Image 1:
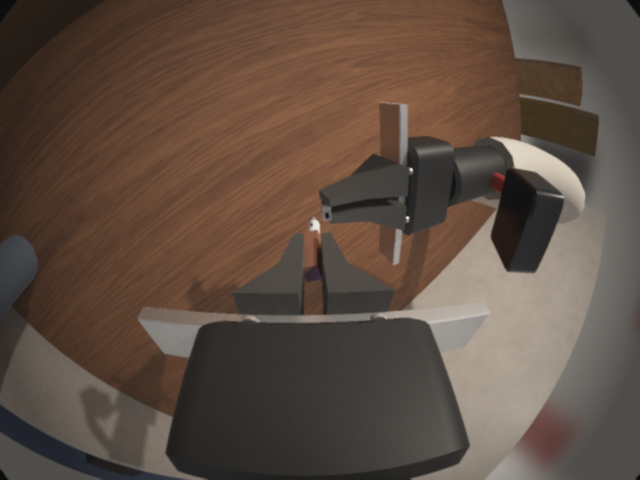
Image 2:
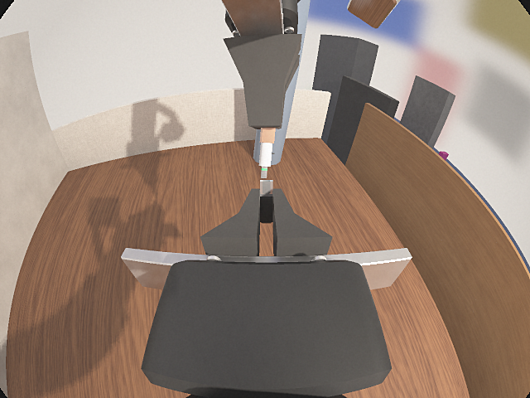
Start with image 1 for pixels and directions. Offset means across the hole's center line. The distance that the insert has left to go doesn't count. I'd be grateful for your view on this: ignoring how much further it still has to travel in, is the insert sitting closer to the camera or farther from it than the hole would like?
farther
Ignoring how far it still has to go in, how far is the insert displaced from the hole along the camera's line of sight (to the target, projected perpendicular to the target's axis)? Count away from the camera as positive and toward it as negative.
+2.0 mm
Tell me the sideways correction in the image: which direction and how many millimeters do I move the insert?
Right, 7.1 mm
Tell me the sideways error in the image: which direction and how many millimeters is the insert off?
Left, 7.1 mm
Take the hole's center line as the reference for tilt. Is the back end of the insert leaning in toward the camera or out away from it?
toward
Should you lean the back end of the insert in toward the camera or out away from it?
away
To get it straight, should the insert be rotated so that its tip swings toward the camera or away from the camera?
Toward the camera
